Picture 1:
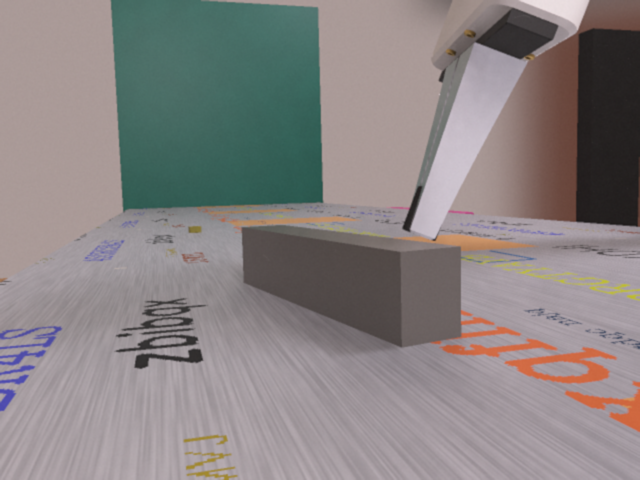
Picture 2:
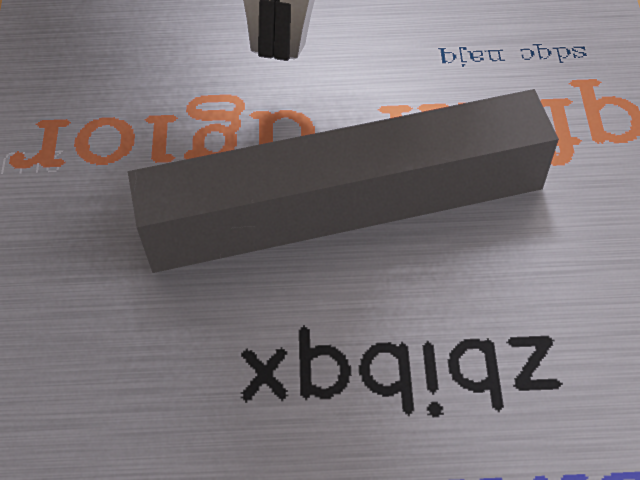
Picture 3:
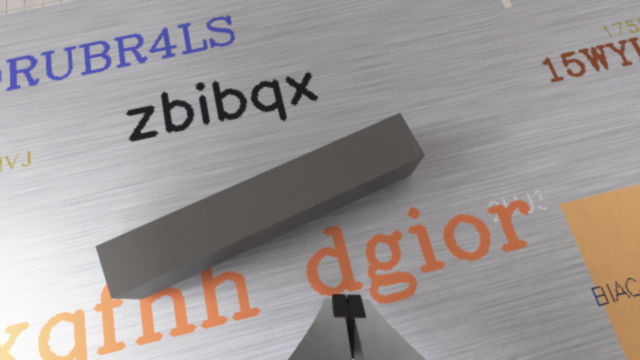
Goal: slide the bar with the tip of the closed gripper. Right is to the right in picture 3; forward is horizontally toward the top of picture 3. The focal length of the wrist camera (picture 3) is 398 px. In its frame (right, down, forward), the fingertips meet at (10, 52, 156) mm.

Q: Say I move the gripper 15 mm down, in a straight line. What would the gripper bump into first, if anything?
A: Nothing

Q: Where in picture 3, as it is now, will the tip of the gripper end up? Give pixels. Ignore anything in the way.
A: (343, 311)
